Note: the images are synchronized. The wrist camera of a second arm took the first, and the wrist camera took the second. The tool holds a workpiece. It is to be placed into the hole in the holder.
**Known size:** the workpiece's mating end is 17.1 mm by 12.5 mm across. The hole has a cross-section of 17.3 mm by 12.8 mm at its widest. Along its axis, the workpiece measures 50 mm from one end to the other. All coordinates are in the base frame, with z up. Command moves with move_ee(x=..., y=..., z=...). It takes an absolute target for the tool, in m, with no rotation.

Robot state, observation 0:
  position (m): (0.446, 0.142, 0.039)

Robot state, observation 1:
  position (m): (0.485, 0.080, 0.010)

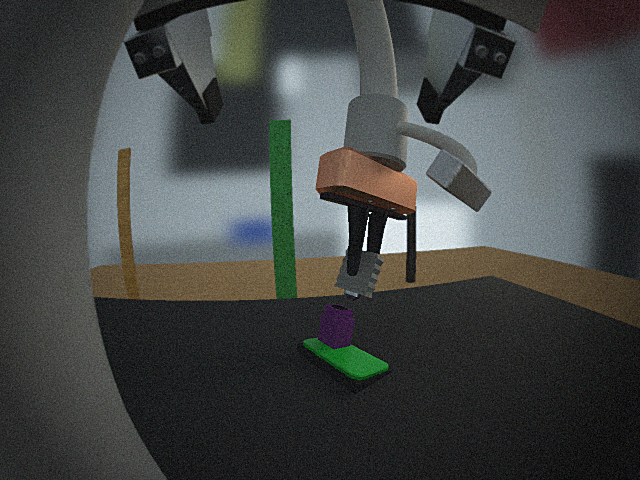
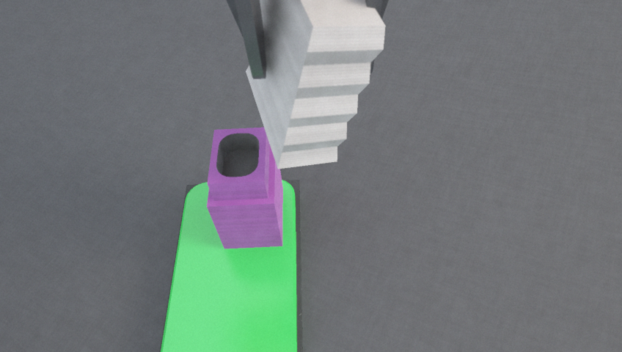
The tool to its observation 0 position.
move_ee(x=0.446, y=0.142, z=0.039)
